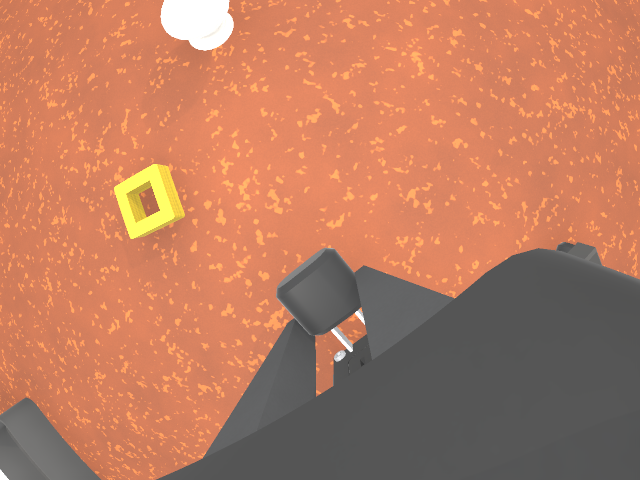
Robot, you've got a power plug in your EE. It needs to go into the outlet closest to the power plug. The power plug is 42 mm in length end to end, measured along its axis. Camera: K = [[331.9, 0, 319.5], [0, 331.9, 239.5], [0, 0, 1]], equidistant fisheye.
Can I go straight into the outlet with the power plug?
No. Swing the power plug's tail end 3° away from the viewer, pivoting on its leading end. Then slide it straight in.
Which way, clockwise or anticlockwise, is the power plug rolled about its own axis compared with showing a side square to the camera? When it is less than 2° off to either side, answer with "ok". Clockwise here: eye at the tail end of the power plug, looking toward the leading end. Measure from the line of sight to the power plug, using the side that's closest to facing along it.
clockwise
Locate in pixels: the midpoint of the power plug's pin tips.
[363, 340]
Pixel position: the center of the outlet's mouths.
[373, 353]
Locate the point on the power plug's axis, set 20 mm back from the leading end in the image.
[335, 308]
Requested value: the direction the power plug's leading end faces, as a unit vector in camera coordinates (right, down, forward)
[0.63, 0.77, 0.12]
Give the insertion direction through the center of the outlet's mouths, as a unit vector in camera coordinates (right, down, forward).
[0.64, 0.77, 0.06]
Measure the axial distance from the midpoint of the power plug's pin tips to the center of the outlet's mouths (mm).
8.1
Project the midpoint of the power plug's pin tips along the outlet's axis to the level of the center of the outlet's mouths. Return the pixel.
[374, 352]
